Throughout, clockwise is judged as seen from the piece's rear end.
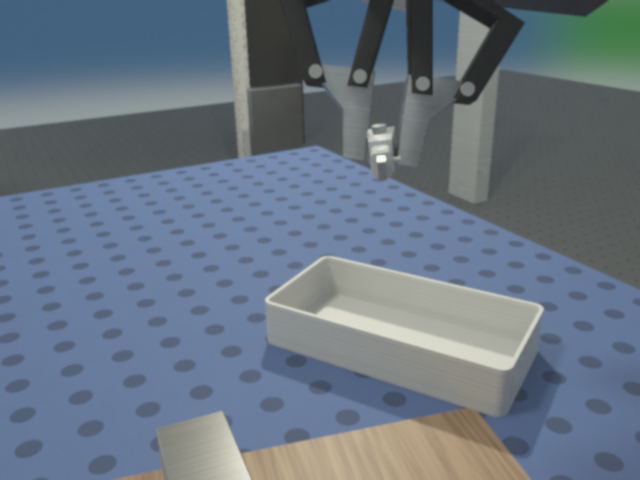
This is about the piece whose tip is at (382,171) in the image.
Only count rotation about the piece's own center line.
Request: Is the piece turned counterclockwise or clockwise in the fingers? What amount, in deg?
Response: clockwise, 13.8°
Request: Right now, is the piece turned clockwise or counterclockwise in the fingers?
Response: clockwise
